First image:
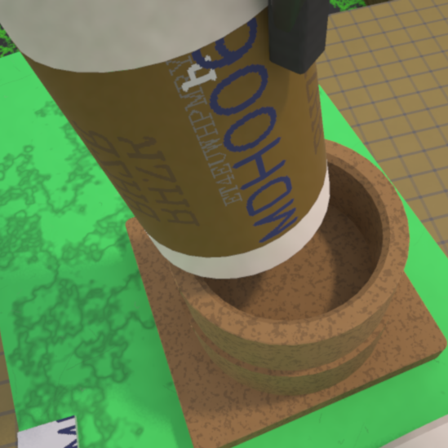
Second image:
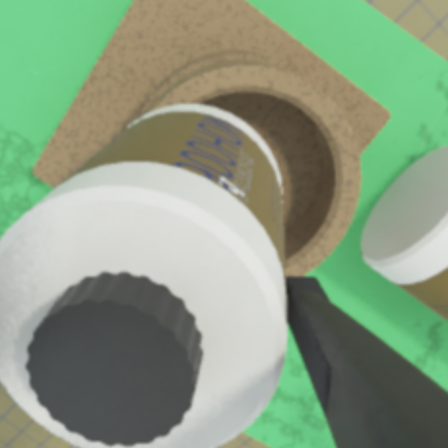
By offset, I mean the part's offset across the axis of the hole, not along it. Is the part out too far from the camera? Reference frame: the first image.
Yes

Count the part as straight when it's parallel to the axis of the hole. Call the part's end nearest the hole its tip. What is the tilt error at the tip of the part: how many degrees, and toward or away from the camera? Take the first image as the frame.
3.6° toward the camera

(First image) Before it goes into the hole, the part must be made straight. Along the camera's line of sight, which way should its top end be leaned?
Toward the camera

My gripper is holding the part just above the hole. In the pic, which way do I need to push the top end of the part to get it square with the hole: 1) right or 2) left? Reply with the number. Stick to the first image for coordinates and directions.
1

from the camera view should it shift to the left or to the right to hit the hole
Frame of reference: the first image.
to the right

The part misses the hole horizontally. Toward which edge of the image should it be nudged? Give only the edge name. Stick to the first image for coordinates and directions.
right

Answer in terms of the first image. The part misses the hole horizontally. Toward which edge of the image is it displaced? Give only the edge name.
left
